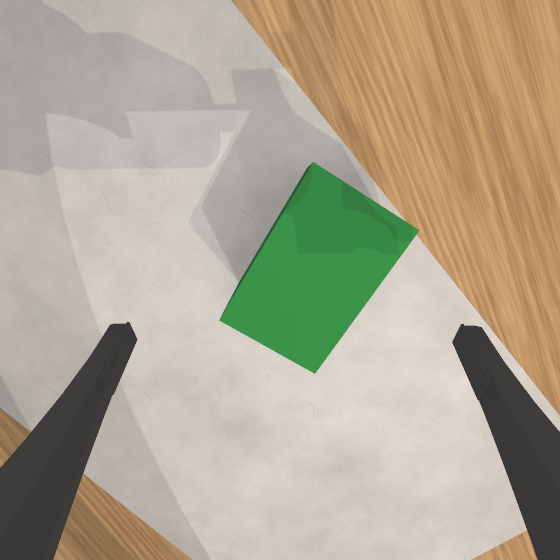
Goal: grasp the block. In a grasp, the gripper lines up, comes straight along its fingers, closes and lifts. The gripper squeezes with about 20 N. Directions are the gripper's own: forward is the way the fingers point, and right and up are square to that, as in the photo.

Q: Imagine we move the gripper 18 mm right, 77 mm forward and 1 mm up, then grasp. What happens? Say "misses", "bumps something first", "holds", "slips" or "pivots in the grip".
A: holds
